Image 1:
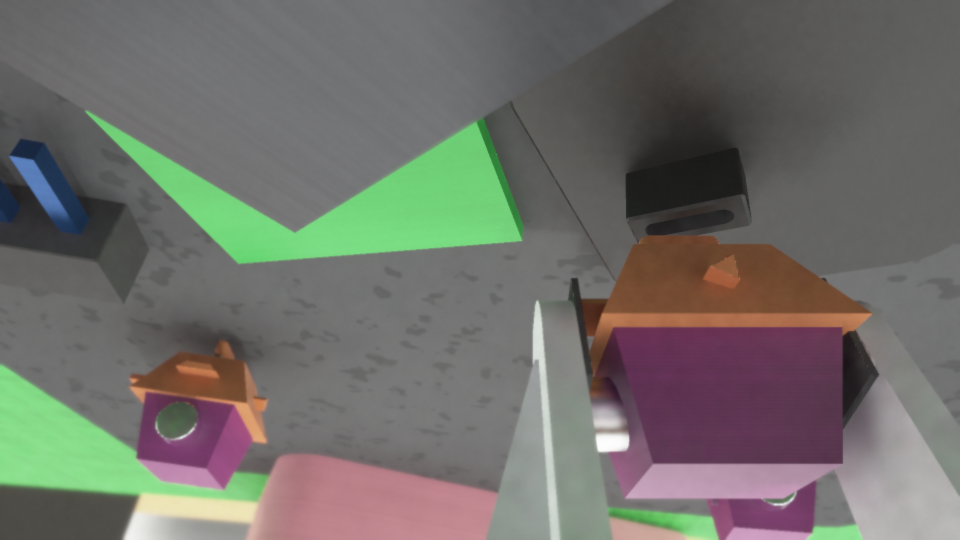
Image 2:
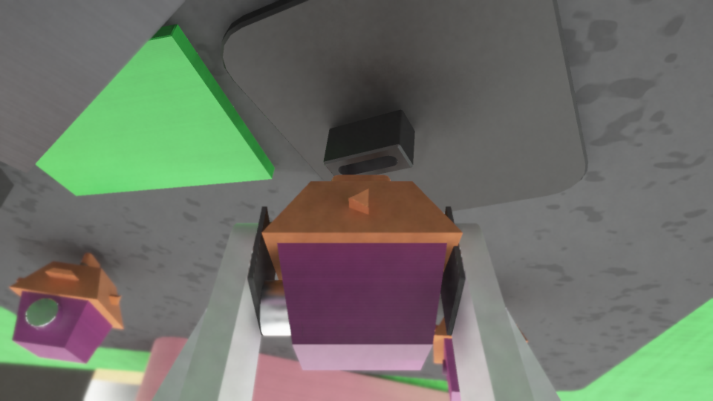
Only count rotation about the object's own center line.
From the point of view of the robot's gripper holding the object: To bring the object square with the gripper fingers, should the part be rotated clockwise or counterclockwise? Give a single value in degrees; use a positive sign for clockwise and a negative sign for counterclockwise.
0.0
